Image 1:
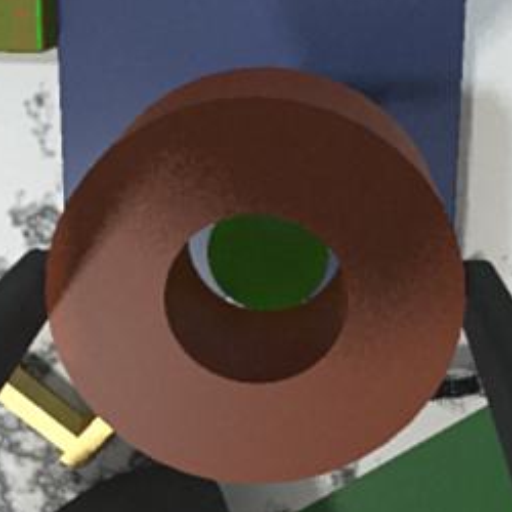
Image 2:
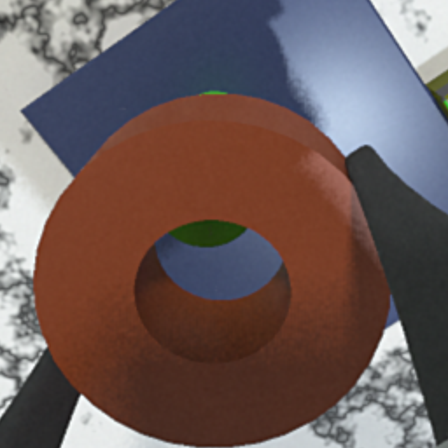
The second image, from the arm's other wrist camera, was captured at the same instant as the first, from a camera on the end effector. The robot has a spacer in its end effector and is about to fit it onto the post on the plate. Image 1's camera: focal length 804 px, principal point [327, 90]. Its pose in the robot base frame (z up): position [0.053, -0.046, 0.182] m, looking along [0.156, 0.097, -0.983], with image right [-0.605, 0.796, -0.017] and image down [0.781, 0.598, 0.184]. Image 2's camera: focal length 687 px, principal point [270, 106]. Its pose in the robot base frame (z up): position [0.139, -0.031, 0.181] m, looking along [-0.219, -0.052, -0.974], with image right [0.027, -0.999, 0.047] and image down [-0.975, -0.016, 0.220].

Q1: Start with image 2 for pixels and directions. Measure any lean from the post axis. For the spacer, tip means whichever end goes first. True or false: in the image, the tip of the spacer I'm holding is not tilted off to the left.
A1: True
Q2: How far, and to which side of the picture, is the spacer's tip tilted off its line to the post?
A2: 2° to the right
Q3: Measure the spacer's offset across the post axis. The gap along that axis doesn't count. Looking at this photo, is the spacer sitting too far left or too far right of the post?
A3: It's sitting too far right.
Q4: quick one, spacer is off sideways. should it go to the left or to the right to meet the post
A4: to the left
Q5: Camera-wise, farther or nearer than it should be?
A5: Farther
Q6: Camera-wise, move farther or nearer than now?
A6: Nearer
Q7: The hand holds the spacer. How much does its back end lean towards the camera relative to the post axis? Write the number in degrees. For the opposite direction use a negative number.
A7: 0
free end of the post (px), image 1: [268, 254]
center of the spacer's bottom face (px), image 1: [266, 239]
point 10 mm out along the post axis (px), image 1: [261, 282]
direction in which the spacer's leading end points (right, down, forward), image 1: [-0.01, -0.21, 0.98]
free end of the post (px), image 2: [206, 198]
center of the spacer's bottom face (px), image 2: [220, 240]
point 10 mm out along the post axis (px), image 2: [203, 220]
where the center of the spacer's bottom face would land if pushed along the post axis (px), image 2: [221, 222]
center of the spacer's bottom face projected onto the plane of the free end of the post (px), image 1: [270, 221]
